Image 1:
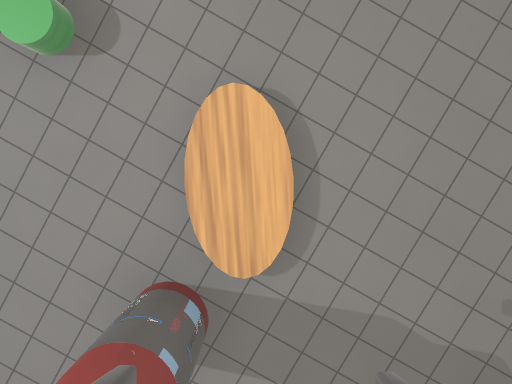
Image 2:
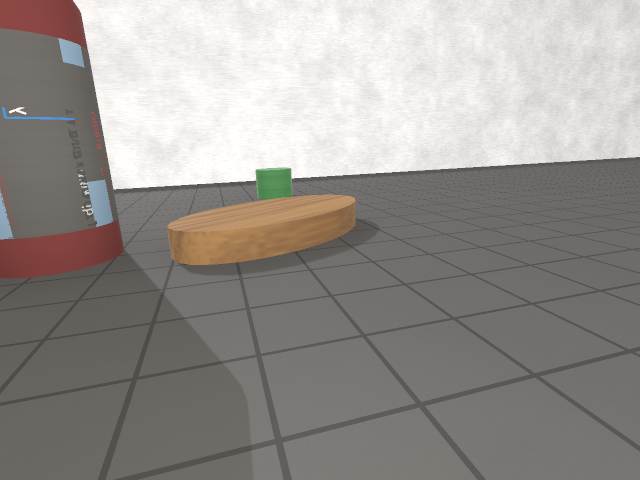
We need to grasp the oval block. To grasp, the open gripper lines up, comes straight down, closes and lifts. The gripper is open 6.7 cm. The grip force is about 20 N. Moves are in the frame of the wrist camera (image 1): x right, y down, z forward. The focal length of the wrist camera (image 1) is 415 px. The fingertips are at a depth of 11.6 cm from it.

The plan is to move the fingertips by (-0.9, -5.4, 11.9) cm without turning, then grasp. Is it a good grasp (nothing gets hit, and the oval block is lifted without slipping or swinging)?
Yes.
